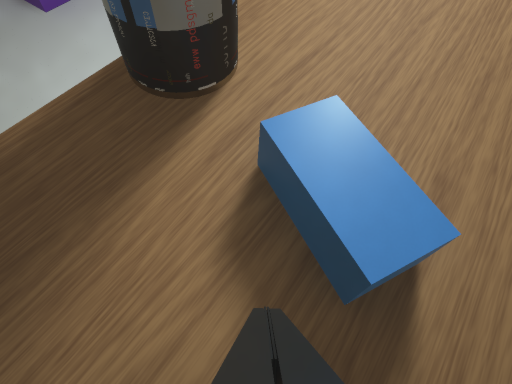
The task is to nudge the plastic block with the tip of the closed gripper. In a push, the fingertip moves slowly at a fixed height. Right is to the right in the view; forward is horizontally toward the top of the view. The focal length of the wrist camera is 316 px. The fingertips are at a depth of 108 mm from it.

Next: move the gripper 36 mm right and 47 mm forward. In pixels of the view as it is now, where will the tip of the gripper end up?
(349, 199)

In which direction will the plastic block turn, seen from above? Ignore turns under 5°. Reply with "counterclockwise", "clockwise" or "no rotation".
counterclockwise
